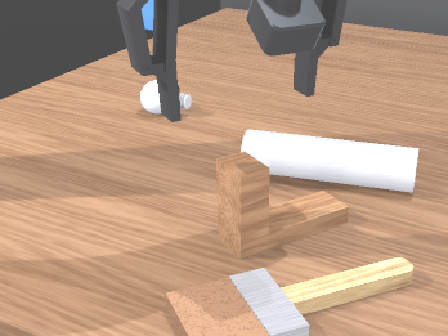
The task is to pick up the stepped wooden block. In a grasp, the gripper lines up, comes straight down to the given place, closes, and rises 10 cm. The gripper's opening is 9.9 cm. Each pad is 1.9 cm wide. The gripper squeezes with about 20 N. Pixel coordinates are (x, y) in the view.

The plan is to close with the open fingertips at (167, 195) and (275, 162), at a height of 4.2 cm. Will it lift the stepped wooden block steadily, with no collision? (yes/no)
no
